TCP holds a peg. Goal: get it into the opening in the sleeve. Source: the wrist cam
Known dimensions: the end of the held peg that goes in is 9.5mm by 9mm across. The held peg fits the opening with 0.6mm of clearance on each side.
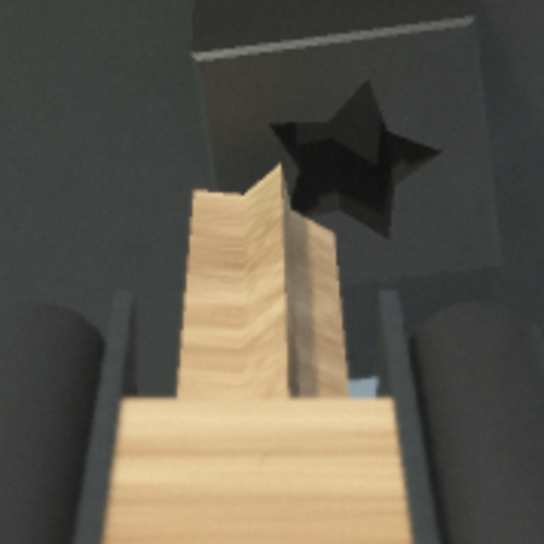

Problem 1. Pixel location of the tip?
(256, 233)
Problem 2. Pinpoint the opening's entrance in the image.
(350, 164)
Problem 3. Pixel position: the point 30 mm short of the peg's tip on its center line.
(256, 451)
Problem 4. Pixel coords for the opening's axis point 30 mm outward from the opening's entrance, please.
(380, 386)
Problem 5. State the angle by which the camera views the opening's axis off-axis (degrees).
23.4°
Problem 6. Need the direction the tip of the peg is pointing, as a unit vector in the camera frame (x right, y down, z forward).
[0.00, -0.27, 0.96]
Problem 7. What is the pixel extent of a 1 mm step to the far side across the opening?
13.8
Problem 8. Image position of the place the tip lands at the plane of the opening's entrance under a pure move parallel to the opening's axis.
(255, 201)
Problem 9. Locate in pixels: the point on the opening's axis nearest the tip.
(354, 195)
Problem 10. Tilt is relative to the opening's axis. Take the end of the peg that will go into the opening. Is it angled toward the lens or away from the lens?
Away from the lens
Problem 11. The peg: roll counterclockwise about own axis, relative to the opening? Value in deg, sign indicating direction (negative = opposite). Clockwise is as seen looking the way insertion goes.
-7.8
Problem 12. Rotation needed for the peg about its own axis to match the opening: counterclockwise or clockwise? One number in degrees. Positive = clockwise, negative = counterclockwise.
-7.8
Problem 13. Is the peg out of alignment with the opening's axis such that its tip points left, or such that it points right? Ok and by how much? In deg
Right, 0.4°
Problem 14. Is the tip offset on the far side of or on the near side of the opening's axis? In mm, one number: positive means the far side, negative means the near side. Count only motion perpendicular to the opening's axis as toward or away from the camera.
+2
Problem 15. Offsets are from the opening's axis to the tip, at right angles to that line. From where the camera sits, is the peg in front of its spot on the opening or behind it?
behind
